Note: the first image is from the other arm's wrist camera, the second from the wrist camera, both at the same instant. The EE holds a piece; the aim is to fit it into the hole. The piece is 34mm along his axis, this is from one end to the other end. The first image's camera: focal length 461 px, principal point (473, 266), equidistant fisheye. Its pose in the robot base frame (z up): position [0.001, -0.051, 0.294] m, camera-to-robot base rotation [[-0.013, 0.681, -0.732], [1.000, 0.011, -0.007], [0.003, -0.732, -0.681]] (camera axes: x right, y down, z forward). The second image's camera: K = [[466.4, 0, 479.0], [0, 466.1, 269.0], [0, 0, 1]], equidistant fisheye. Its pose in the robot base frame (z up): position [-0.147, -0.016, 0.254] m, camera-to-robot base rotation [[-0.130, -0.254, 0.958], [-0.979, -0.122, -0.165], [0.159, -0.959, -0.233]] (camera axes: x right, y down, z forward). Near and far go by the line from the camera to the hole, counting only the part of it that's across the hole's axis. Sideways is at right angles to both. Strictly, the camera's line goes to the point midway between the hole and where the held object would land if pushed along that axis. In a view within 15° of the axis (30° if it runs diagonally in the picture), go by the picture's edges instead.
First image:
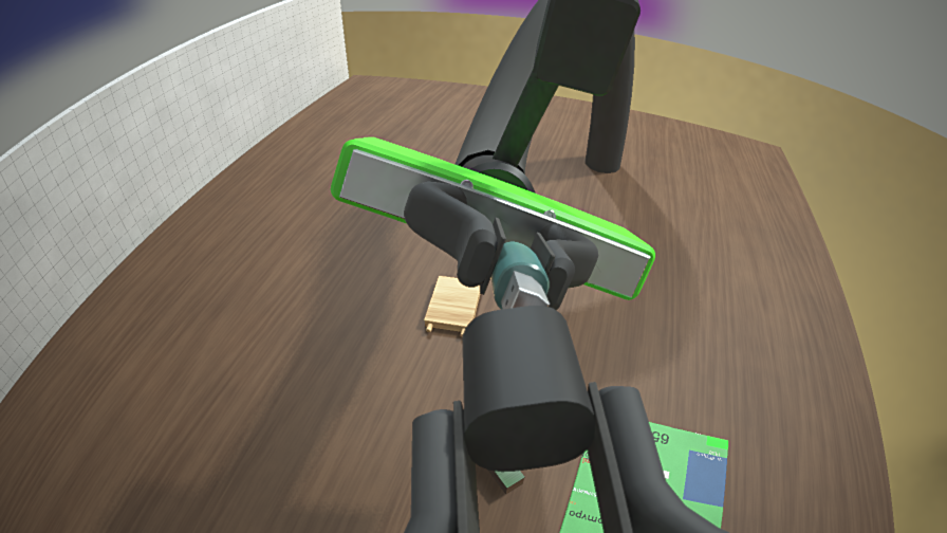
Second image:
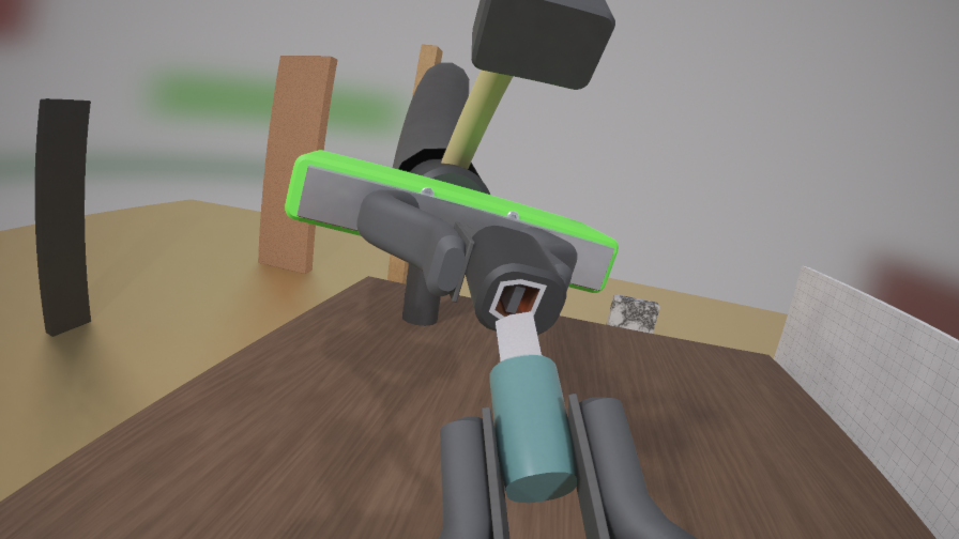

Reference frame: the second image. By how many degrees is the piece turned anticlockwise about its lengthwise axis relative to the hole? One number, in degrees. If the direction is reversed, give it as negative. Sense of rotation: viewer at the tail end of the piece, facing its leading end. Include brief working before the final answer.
Across its leading end, its midline runs from (496, 330) to (533, 324)
Matched to the hole, that would run from (498, 323) to (531, 330)
So it's rolled about 28° anticlockwise
Answer: 28

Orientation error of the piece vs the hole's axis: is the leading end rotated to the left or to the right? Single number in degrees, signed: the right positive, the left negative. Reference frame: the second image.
9

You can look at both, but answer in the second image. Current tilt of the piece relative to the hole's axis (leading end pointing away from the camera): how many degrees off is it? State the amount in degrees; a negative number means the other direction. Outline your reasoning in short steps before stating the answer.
Leading end at (515, 327)
30 mm back along its center line: (537, 464)
If it were straight, that would be at (556, 436)
The difference has a component of 25.3 px further from the camera
At about 4.01 px/mm, that's 25.3 / 4.01 = 6.3 mm
Its tail end leans asin(6.3 / 30) = 12° that way, so its leading end points nearer to the camera
Answer: -12

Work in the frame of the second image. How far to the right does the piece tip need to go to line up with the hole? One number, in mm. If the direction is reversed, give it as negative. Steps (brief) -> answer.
Leading end at (515, 327), hole at (516, 301)
Gap along the axis ≈ 9.1 mm
Pushed straight in, it lands at (506, 304)
Its miss has a component of 10.3 px to the left
Scale that way ≈ 4.65 px/mm
Offset = 10.3 / 4.65 = 2.2 mm
Answer: 2.2
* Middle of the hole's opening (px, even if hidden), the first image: (523, 337)
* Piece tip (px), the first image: (528, 310)
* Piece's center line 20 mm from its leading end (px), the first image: (518, 279)
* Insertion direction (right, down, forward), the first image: [0.03, 0.53, -0.85]
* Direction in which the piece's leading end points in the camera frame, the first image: [0.02, 0.30, -0.96]
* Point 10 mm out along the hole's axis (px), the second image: (527, 327)
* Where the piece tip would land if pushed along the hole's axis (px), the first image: (534, 339)
